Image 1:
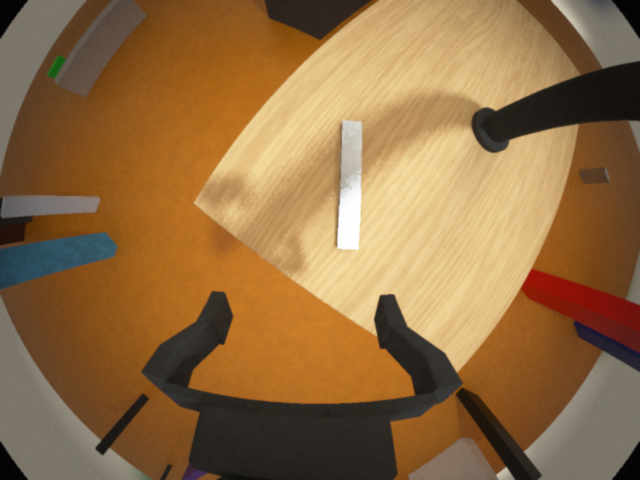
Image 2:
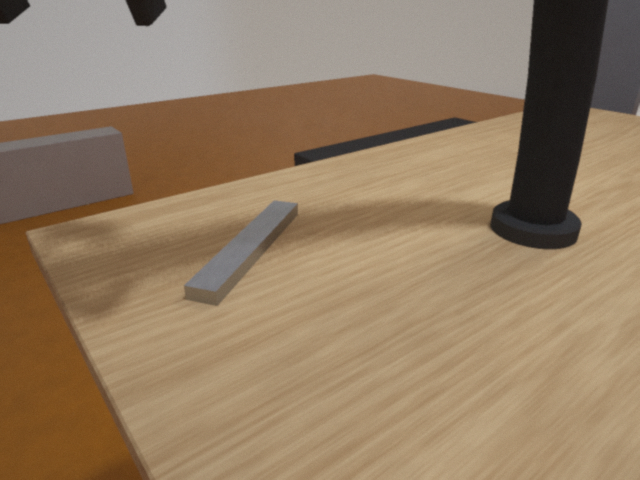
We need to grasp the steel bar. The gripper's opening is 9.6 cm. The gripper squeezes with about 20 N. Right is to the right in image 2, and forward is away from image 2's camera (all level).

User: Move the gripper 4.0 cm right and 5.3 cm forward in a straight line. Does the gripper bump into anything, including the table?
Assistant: No
